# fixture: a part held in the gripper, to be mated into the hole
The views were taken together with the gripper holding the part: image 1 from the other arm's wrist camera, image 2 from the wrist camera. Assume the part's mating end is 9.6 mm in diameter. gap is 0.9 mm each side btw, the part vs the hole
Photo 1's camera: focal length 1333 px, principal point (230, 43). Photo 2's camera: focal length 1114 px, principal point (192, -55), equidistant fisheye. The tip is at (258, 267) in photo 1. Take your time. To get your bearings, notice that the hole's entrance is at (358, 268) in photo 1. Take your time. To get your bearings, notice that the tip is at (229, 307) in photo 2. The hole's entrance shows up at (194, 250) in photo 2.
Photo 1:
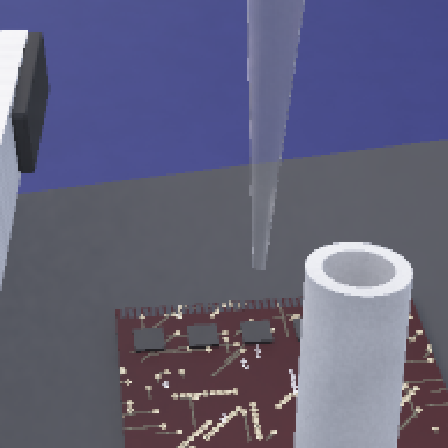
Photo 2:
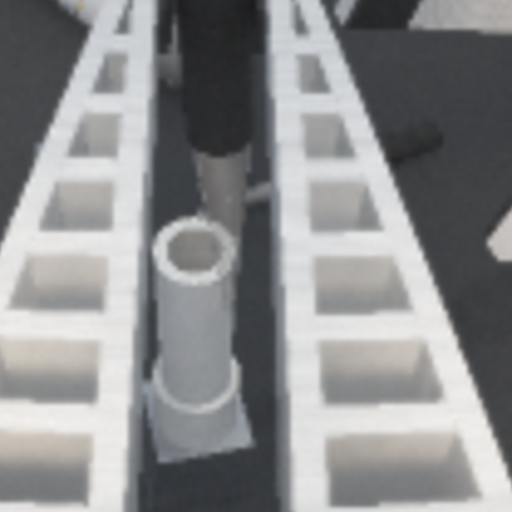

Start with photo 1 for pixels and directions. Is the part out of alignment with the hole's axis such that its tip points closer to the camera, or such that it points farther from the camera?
closer
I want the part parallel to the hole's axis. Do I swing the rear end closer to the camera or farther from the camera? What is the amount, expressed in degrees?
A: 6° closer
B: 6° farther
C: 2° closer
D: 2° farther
C
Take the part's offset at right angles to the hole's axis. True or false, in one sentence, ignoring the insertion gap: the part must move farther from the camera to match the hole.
True, it must move farther from the camera.
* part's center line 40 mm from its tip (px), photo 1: (274, 17)
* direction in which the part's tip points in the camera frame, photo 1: [-0.05, 0.95, 0.30]
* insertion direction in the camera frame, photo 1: [-0.03, 0.94, 0.34]
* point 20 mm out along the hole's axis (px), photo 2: (193, 189)
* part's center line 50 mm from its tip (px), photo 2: (220, 141)
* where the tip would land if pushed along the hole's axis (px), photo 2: (229, 308)
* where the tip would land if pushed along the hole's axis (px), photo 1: (258, 268)
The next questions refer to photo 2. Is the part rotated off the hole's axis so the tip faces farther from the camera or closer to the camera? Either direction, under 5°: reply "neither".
neither
